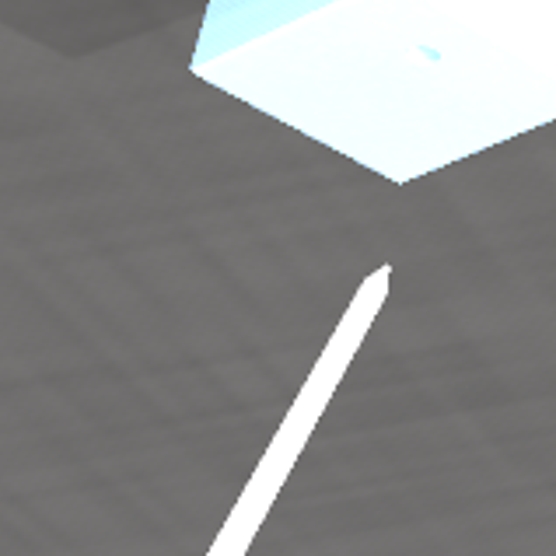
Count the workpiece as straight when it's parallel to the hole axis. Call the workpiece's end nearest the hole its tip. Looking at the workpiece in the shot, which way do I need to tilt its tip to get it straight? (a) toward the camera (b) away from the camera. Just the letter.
a

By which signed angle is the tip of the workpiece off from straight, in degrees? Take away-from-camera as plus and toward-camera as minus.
+28°

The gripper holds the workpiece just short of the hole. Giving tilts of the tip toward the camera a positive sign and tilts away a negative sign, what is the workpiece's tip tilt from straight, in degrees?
-28°

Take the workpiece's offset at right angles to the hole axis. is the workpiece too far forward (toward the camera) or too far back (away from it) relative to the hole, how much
too far back, 2.3 mm

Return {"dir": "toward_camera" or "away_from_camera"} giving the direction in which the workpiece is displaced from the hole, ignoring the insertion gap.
{"dir": "away_from_camera"}

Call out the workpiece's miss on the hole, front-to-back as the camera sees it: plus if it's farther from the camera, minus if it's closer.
+2.3 mm

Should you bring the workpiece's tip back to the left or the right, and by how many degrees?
The left, 11°

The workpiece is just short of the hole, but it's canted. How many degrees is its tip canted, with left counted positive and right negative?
-11°

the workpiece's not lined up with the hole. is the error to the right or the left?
to the right

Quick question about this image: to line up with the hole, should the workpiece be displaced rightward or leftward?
It should be displaced leftward.

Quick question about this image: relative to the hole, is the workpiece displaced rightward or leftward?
It's displaced rightward.
